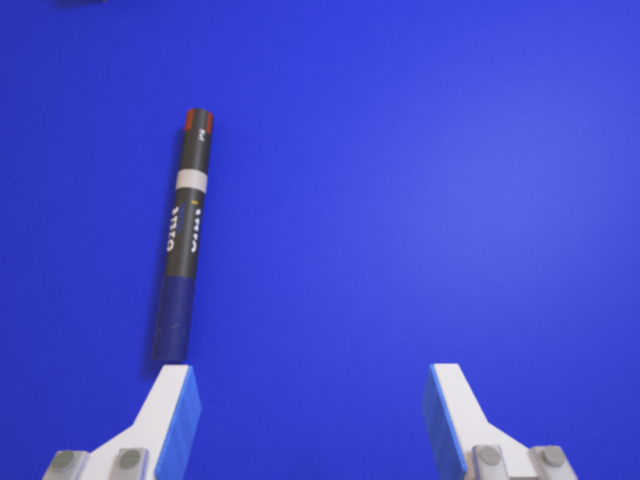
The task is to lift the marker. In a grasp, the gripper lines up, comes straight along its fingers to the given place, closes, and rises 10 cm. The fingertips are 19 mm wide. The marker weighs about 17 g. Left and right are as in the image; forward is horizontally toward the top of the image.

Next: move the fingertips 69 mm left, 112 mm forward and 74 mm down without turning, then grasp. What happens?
It's held firmly, and lifts cleanly.

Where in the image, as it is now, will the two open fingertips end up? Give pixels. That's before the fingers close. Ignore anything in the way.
(126, 172) and (251, 172)

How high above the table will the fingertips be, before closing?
11 mm
